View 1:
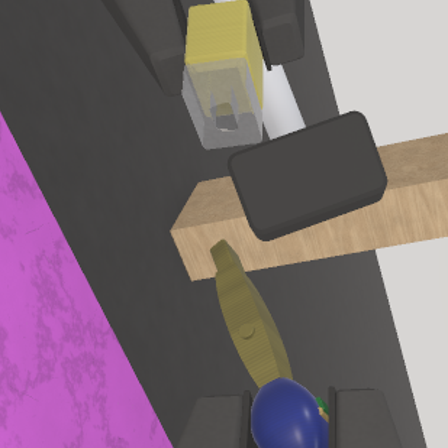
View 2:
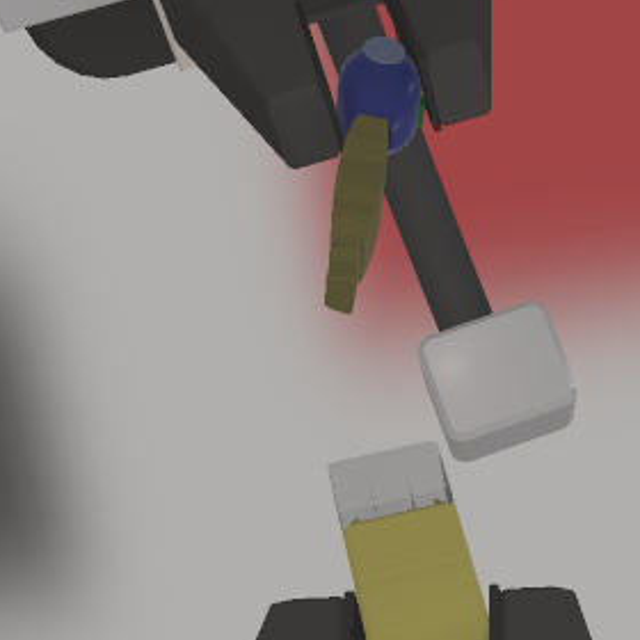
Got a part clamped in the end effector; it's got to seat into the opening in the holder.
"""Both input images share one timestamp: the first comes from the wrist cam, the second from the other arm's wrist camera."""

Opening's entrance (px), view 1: [223, 117]
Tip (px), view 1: [223, 251]
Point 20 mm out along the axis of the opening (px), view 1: [219, 203]
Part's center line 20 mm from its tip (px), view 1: [259, 345]
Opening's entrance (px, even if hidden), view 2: [391, 495]
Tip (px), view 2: [339, 295]
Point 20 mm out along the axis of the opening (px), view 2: [356, 362]
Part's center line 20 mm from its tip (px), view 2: [362, 179]
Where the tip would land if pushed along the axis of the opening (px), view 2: [386, 475]
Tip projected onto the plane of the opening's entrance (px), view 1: [228, 131]

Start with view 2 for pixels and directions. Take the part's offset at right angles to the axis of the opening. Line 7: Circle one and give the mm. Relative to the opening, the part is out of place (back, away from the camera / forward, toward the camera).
Forward, toward the camera, 3.2 mm

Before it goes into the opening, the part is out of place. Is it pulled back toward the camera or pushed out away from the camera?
Pulled back

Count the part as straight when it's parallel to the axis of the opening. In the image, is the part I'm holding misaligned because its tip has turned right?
No

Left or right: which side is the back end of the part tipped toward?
Right

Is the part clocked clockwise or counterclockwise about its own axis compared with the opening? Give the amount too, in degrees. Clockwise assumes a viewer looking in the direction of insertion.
12° counterclockwise
